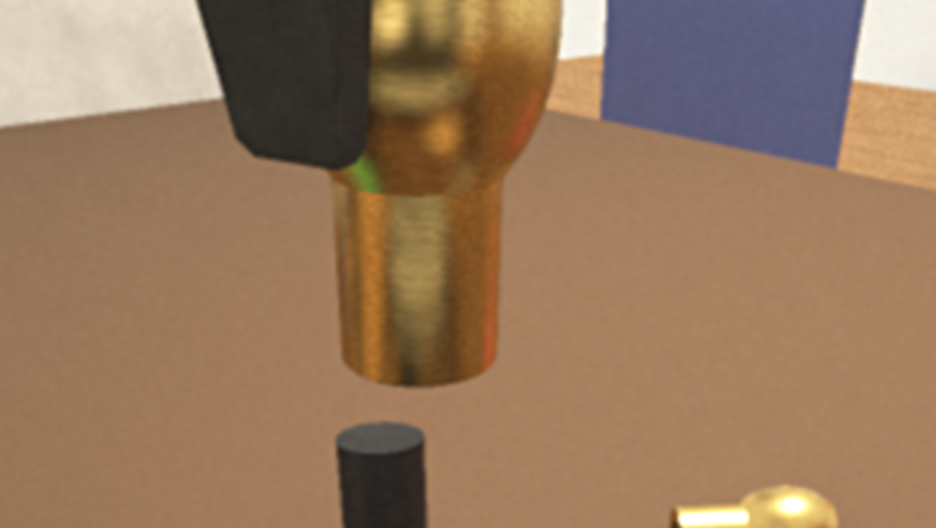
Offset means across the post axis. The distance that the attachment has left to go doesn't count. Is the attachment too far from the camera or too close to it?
Too close to the camera, by 3.9 mm.
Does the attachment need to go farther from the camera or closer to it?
Farther from the camera, by 3.9 mm.
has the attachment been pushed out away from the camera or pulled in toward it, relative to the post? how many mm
pulled in toward the camera, 3.9 mm
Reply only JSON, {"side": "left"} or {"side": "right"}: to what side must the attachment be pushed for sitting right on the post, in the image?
{"side": "left"}
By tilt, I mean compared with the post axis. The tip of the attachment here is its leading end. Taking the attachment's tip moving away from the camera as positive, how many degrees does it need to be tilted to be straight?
-8°
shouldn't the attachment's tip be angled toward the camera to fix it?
yes
